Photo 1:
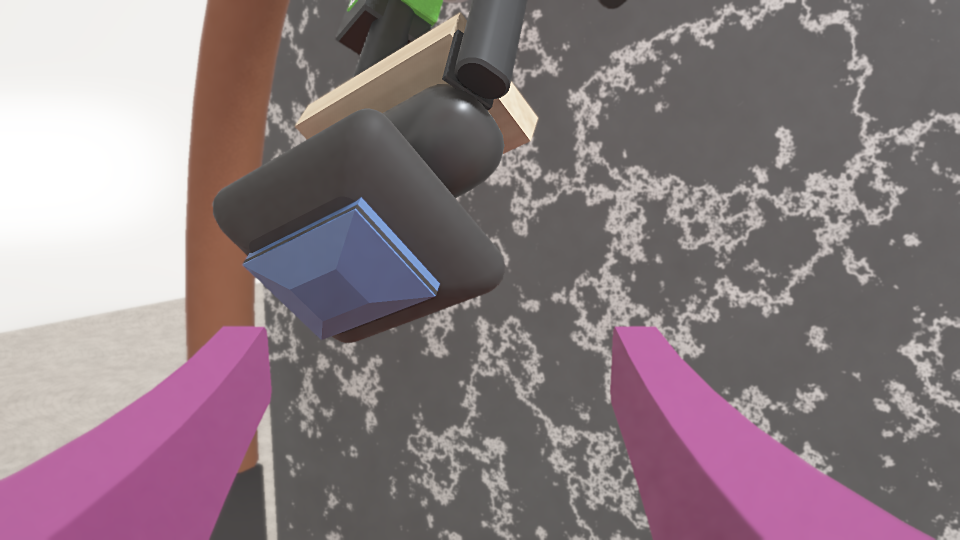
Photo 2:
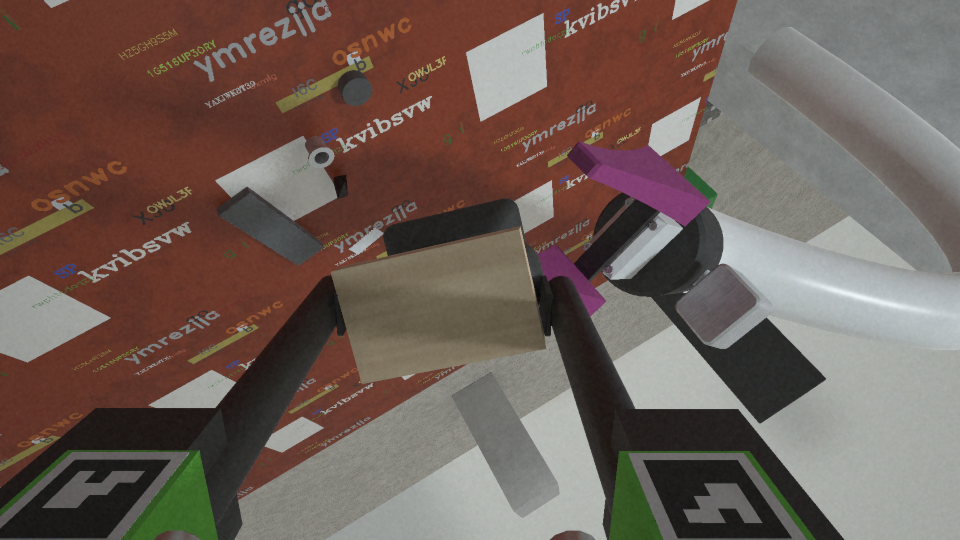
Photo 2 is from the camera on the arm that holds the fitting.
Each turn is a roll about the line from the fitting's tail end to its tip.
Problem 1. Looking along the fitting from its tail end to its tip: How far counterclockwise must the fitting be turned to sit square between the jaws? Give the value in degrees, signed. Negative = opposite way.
-14
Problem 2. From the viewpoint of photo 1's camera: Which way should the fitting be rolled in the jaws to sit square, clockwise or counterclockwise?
Counterclockwise
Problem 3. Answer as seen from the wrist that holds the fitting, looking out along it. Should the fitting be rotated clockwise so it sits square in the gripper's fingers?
Yes
